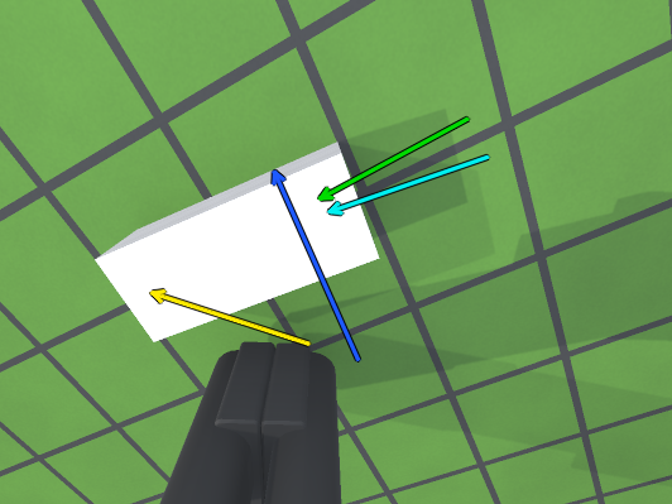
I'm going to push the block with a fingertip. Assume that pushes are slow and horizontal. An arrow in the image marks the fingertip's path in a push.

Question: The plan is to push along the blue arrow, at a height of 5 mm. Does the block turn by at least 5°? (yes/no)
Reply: yes
